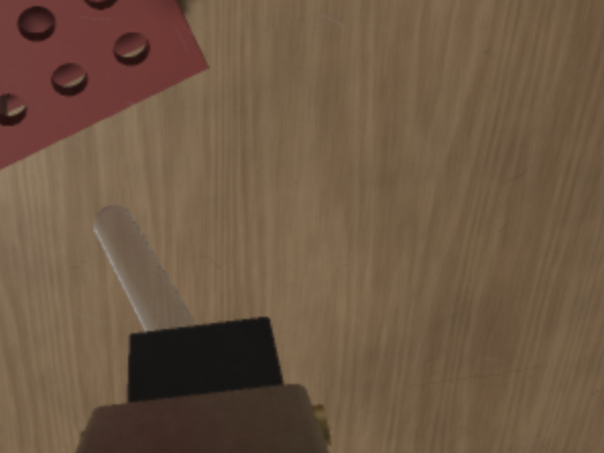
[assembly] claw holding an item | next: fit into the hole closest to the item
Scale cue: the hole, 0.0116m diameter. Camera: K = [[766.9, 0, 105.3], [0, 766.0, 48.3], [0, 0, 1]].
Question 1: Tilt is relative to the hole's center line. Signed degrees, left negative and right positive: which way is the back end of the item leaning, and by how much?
+11°
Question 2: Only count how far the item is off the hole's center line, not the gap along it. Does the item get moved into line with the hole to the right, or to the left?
left
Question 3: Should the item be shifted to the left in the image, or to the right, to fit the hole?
It should be shifted to the left.
